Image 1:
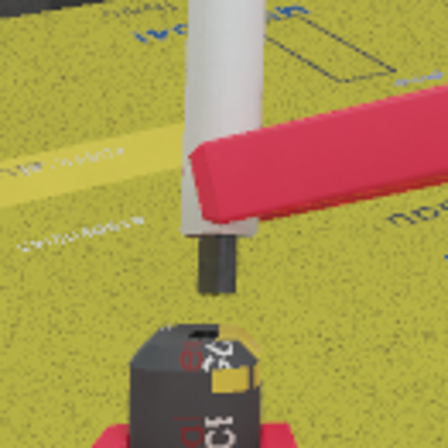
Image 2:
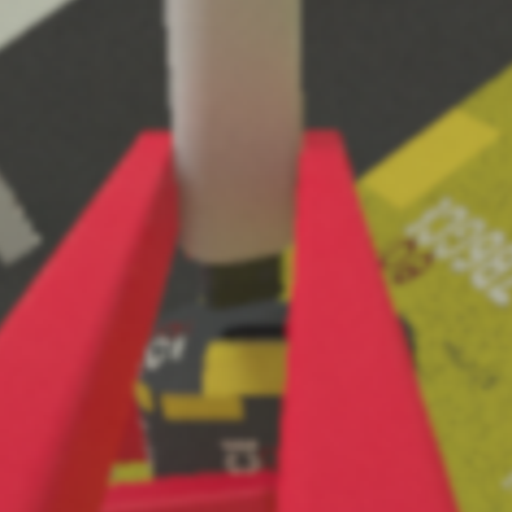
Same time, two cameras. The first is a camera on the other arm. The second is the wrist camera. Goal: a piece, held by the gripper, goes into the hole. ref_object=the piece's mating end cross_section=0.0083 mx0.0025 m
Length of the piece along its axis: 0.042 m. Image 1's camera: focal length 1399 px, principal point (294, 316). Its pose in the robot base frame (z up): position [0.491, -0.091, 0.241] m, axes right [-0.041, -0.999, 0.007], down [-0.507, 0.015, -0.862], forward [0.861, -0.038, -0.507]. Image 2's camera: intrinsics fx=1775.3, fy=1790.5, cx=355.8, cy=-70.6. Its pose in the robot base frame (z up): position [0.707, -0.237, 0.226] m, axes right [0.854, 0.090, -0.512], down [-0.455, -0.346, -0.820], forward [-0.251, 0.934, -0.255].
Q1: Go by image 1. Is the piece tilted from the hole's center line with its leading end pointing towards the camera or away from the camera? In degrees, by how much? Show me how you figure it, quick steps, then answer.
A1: If it were straight, the piece would be seen about 85° from end-on
It's seen about 91° from end-on
Its rear end leans 91 - 85 = 6° away from the camera, so its leading end points towards the camera
=> 6° towards

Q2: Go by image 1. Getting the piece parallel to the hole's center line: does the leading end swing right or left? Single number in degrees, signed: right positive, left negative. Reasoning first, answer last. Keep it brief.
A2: Leading end at (216, 295)
30 mm back along its center line: (225, 43)
If it were straight, that would be at (211, 38)
The difference has a component of 13.6 px right
At about 8.43 px/mm, that's 13.6 / 8.43 = 1.6 mm
Its rear end leans asin(1.6 / 30) = 3° that way, so its leading end points left
=> 3

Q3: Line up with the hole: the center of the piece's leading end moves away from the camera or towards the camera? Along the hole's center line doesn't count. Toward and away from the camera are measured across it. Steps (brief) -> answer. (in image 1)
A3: Image 1: leading end at (216, 295), hole at (203, 334)
Image 2: leading end at (244, 299), hole at (263, 332)
Let g be the gap along the axis, d the offset away from image 1's camera, and s the offset to the right in image 1
s ≈ 1.6 mm
In image 1 it looks 4.7 mm out along the axis: 0.99 g + 0.11 d = 4.7
In image 2 it looks -1.4 mm across the axis (right is positive): 0.98 d - 0.2 s = -1.4
Solving: g = 4.9 mm, d = -1.1 mm
=> away

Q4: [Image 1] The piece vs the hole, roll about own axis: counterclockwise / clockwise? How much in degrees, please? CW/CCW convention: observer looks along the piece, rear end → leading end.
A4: 25° counterclockwise

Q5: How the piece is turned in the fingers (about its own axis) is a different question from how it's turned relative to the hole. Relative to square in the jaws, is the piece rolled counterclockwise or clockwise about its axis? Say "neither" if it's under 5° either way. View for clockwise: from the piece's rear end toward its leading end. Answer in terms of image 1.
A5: counterclockwise
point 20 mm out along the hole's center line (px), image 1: (200, 166)
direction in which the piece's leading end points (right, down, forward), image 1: [-0.04, 1.00, -0.01]
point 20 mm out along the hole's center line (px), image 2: (237, 151)
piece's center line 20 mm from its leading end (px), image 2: (237, 119)
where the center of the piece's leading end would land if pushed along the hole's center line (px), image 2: (250, 342)
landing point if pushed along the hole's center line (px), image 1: (216, 335)

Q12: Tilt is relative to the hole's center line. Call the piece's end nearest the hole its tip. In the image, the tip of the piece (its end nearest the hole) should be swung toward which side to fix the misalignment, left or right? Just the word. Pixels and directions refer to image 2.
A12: right

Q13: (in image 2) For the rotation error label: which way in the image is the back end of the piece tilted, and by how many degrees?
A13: Right, 5°
